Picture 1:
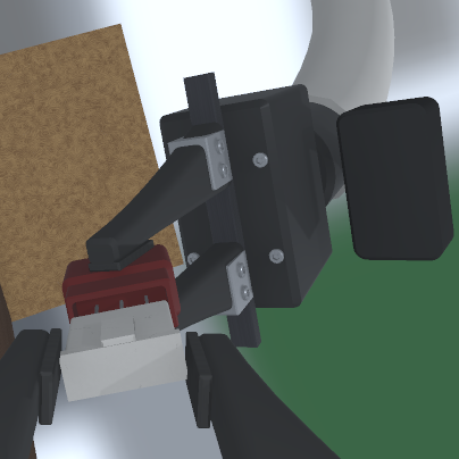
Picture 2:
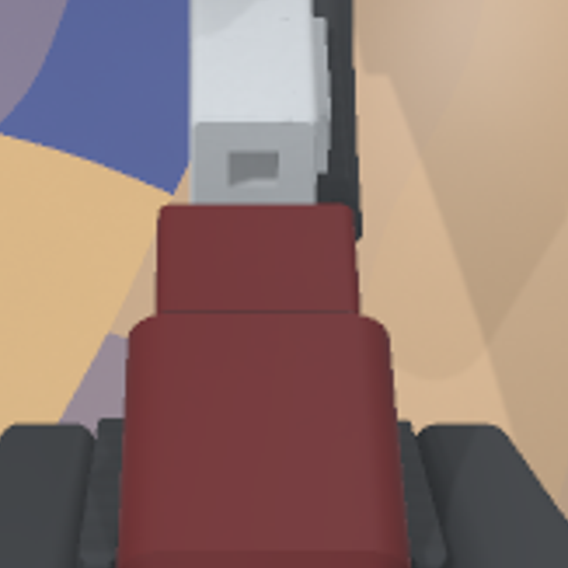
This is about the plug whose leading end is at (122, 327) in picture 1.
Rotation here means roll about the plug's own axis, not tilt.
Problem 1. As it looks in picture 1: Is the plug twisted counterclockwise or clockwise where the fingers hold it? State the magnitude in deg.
Counterclockwise, 13°

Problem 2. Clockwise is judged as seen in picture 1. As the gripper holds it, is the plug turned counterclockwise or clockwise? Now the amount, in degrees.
Counterclockwise, 13°

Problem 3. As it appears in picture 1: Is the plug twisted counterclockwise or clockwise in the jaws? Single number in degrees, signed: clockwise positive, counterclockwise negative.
-13

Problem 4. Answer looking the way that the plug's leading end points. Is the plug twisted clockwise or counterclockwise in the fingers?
Counterclockwise
